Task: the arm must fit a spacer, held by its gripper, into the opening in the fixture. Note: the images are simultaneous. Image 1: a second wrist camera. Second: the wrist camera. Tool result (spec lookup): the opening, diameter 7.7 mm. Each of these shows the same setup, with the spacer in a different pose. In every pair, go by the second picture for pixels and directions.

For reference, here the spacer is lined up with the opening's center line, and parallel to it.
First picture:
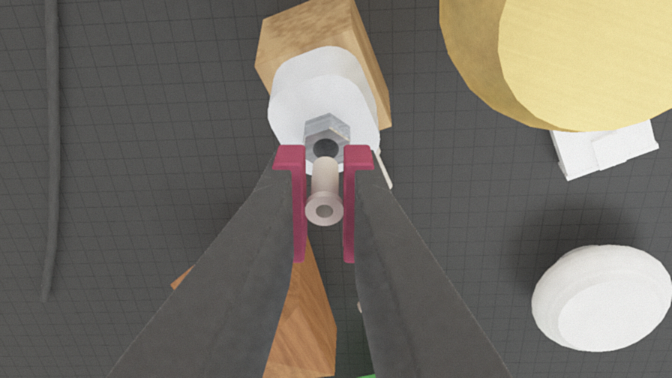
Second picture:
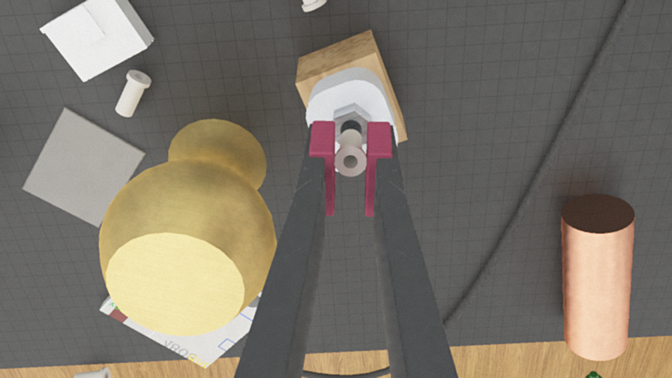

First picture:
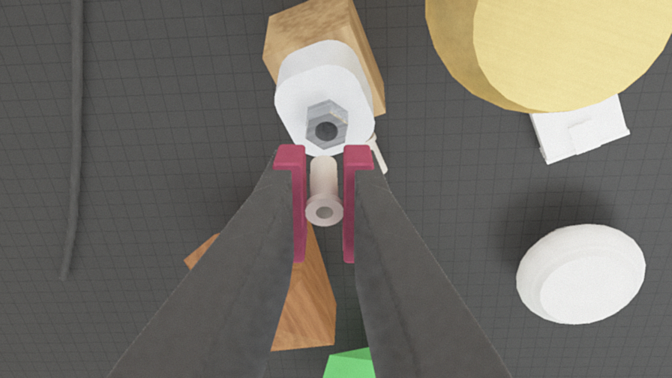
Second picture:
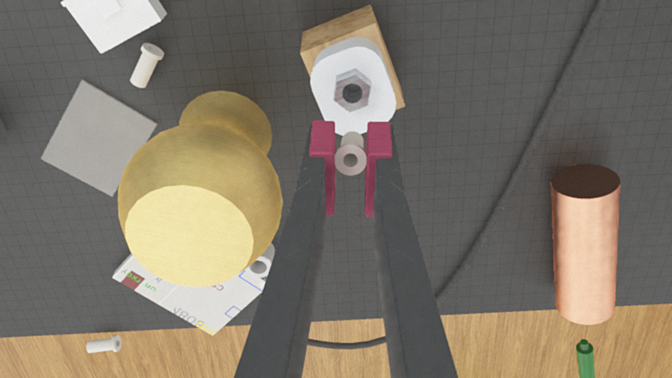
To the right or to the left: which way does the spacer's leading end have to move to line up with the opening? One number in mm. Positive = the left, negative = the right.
0.3
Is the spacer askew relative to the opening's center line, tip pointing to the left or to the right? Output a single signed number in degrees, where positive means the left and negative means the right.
-2
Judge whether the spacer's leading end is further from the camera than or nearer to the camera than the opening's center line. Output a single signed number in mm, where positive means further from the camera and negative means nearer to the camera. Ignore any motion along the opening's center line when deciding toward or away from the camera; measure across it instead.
7.9

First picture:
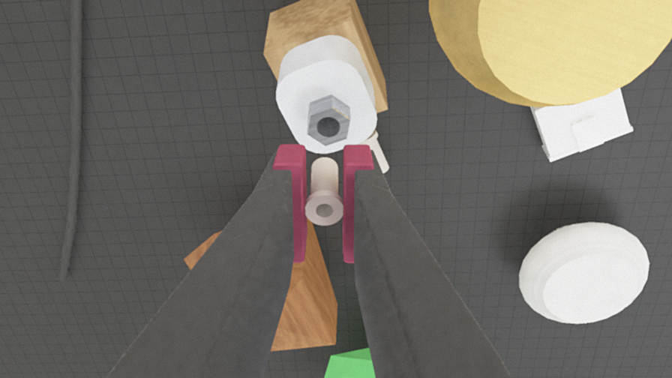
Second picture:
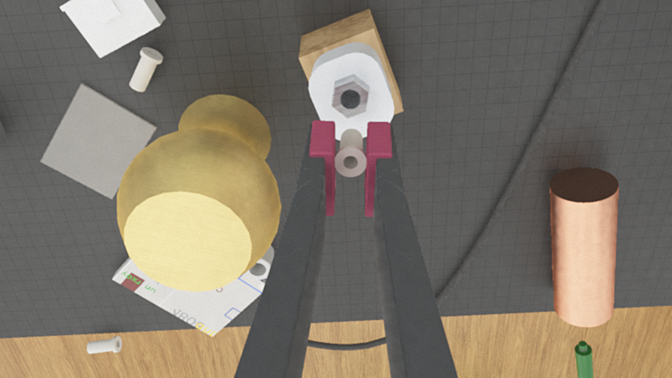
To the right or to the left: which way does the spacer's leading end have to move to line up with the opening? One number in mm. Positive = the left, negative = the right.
0.8
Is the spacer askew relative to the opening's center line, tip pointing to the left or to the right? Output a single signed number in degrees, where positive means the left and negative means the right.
-1
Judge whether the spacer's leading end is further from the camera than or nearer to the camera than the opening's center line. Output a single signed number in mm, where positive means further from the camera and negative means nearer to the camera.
4.5
